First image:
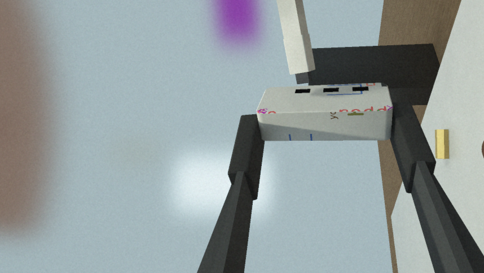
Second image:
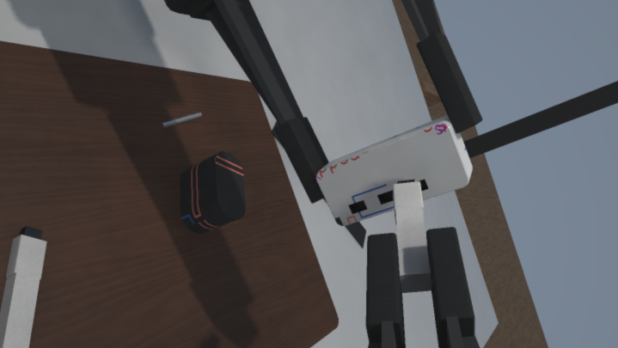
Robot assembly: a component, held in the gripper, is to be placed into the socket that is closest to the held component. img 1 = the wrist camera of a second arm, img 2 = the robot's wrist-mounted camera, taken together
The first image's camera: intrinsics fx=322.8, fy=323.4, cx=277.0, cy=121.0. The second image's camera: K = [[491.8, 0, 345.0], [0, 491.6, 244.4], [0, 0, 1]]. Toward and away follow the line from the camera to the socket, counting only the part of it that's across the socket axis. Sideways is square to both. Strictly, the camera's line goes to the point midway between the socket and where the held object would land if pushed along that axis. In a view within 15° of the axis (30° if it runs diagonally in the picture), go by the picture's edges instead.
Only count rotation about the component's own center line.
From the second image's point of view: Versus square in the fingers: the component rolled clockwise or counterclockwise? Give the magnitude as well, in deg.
0°
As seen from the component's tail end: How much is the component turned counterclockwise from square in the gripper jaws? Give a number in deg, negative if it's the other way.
0
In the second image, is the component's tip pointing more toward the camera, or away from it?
Away
